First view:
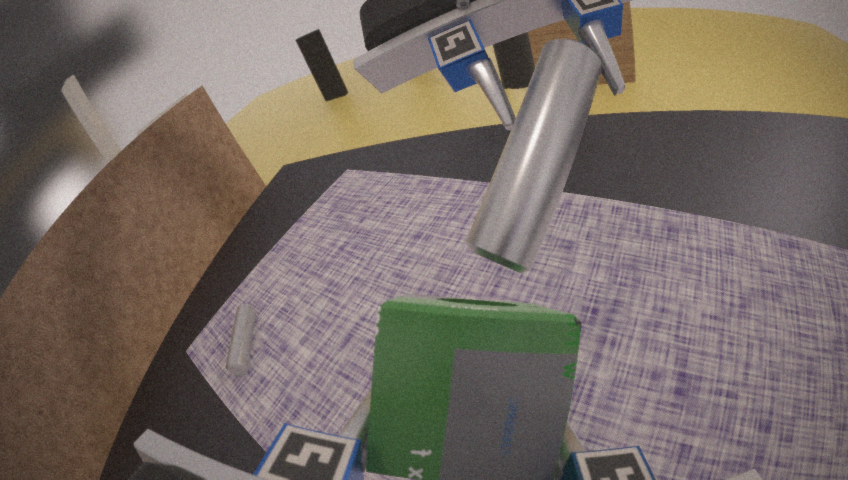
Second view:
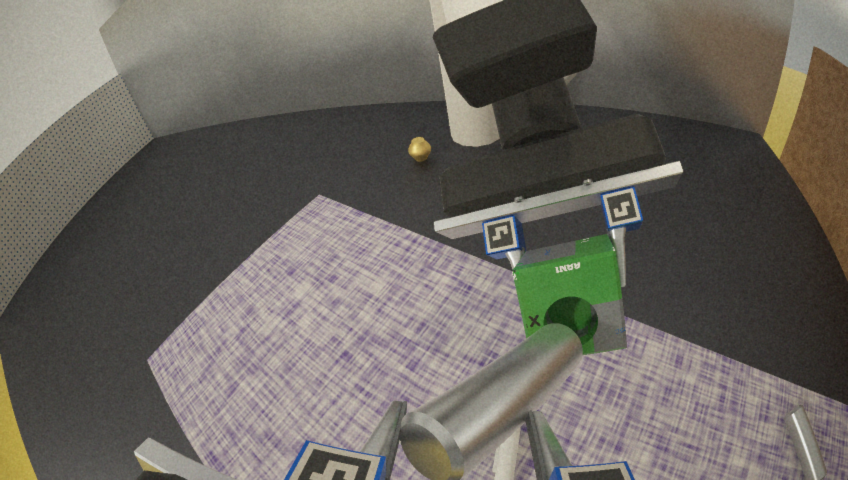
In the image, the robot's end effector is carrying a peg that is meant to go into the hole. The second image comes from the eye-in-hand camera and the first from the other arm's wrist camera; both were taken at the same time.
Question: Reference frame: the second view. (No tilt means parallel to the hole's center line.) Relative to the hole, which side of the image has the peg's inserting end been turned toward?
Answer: Right
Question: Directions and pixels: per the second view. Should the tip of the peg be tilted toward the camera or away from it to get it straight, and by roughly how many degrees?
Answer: Toward the camera, 2°
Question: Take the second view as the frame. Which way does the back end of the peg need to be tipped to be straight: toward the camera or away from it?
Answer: The back end needs to be tipped away from the camera.
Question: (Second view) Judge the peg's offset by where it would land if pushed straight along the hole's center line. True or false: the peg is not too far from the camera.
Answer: False
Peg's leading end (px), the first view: (495, 262)
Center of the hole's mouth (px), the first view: (477, 302)
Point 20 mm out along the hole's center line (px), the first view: (483, 229)
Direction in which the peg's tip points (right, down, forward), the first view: [-0.39, 0.92, 0.03]
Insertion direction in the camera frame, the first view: [-0.09, 0.99, -0.12]
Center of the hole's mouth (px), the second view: (570, 322)
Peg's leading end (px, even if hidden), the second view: (559, 347)
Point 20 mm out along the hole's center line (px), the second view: (568, 345)
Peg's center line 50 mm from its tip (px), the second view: (482, 412)
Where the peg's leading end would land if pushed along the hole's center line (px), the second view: (561, 334)
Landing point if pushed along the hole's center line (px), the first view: (492, 302)
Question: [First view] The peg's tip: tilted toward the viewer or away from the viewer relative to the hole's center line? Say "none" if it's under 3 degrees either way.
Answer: Away
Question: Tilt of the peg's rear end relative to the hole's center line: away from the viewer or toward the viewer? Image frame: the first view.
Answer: Toward
